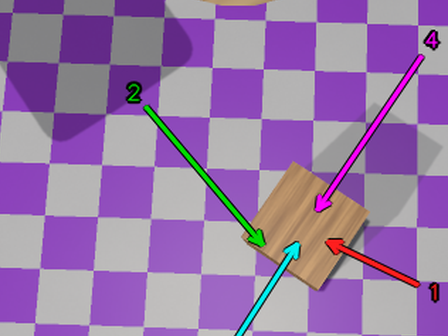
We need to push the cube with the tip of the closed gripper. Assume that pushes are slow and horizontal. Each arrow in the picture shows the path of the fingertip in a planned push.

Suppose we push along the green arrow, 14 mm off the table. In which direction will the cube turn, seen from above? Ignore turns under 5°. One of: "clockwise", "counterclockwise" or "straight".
counterclockwise
